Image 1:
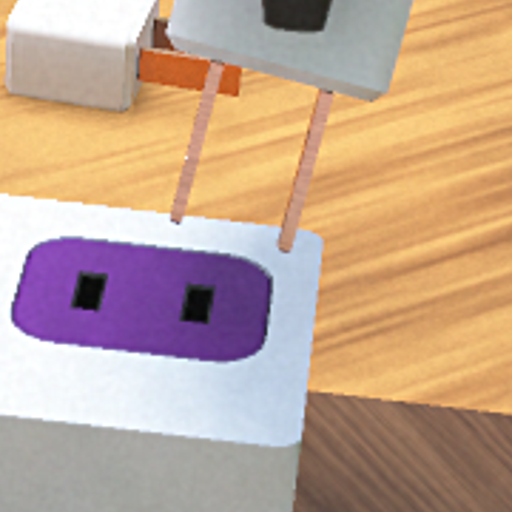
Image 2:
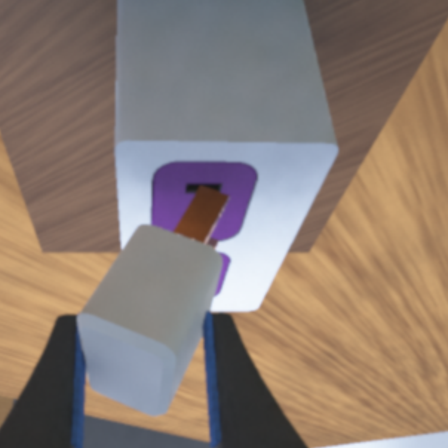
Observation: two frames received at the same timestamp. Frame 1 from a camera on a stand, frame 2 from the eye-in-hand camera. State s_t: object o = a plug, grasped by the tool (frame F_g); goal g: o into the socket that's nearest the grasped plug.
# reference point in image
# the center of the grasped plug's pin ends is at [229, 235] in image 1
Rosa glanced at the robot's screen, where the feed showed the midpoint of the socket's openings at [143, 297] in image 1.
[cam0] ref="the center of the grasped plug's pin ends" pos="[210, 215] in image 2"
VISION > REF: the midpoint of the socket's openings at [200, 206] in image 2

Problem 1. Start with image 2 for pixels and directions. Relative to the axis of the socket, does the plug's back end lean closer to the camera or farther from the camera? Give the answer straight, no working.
closer
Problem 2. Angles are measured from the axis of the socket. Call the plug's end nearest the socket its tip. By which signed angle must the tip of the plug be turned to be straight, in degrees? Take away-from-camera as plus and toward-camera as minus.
-14°
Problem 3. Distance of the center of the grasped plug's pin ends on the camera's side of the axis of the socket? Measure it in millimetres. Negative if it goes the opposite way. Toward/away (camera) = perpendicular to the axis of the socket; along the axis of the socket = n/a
9.0
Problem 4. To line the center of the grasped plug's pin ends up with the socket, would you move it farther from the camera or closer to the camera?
farther
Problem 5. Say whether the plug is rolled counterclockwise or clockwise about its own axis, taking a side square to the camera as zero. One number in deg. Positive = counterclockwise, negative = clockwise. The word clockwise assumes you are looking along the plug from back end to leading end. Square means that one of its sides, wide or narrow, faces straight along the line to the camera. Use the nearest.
13
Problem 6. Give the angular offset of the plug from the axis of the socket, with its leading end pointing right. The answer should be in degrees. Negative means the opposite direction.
24
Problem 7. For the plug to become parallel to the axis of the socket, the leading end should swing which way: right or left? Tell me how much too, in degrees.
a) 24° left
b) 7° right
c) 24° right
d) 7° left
a
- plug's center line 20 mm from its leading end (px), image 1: [275, 64]
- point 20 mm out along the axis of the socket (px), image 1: [155, 145]
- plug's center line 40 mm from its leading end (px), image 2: [128, 365]
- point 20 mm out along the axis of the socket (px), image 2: [205, 279]
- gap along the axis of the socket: 9.8 mm
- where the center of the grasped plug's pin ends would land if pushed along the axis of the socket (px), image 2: [207, 179]
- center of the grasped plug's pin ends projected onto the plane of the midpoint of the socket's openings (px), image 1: [222, 308]
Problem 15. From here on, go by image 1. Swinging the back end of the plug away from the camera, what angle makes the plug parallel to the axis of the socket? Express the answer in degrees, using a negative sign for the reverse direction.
-25
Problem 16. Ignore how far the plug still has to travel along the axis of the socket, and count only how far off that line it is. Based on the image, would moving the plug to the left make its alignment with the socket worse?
No
